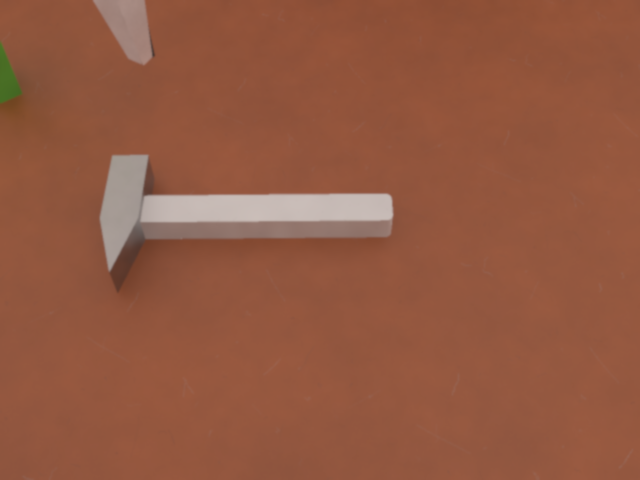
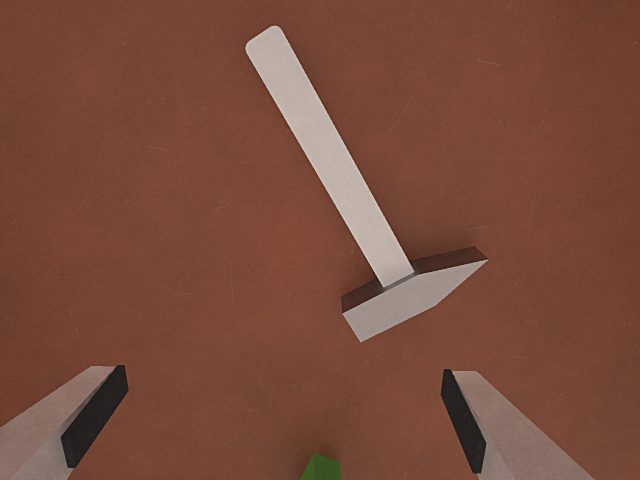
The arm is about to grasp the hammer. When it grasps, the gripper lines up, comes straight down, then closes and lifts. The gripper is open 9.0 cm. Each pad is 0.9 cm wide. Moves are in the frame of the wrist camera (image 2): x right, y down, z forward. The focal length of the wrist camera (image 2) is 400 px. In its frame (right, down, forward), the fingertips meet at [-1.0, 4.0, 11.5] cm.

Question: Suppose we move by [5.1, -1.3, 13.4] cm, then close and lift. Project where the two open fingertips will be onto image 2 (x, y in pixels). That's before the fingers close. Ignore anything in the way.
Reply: [312, 282] and [457, 284]

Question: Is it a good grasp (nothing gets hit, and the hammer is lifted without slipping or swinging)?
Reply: Yes

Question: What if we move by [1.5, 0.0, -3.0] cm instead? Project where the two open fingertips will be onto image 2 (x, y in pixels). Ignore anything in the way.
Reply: [132, 426] and [558, 432]

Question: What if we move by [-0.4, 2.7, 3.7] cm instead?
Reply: [163, 415] and [400, 418]

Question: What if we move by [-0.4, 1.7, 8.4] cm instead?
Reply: [201, 353] and [382, 355]

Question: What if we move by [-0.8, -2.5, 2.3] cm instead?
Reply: [137, 281] and [398, 284]

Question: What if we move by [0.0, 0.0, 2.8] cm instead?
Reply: [164, 350] and [417, 353]
